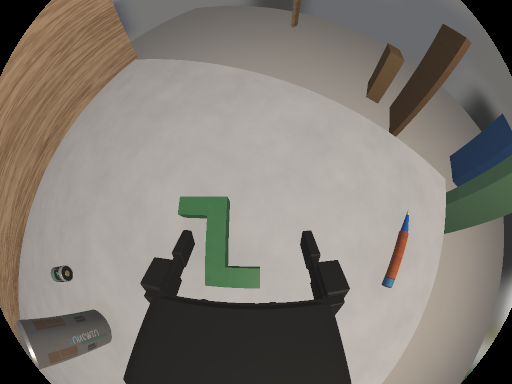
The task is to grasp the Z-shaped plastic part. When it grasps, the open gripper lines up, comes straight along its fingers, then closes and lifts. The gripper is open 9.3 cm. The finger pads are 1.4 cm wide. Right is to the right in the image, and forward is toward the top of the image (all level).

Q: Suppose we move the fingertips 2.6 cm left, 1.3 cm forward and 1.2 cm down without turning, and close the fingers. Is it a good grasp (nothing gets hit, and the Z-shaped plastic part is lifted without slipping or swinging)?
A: Yes
